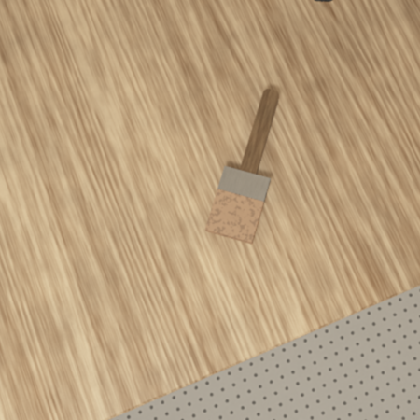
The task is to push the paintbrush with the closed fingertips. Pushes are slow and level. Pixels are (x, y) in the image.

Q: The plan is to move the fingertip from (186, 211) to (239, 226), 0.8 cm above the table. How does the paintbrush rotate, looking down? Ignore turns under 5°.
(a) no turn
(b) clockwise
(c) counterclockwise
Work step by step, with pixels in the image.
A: In the image, it goes mostly right.
The center of mass is at (246, 177).
The push's line passes below the center of mass.
Pushing right, below the center of mass, turns it counterclockwise.
Answer: c
